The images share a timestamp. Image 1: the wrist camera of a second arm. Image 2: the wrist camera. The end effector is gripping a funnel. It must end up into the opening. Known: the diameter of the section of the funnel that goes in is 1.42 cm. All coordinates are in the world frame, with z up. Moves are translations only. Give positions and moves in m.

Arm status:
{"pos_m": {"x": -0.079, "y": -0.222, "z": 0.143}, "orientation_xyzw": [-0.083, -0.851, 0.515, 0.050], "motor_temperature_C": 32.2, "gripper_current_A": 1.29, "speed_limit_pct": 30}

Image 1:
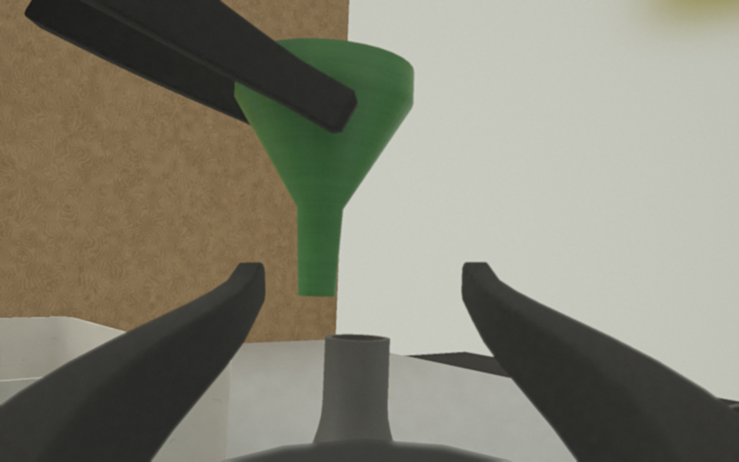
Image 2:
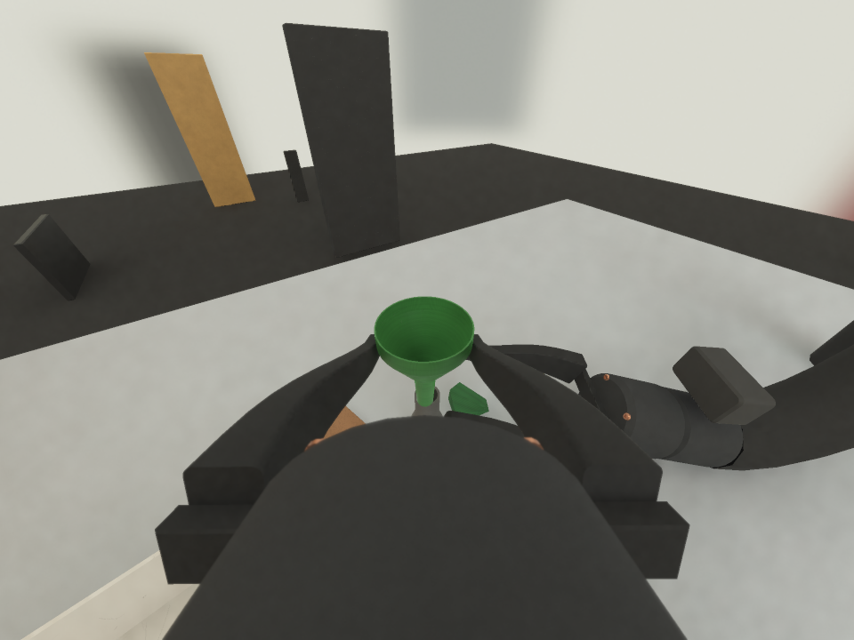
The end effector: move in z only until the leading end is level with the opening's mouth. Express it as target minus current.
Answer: {"x": 0.000, "y": 0.000, "z": -0.012}
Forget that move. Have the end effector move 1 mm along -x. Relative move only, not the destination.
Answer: {"x": -0.001, "y": 0.000, "z": 0.000}
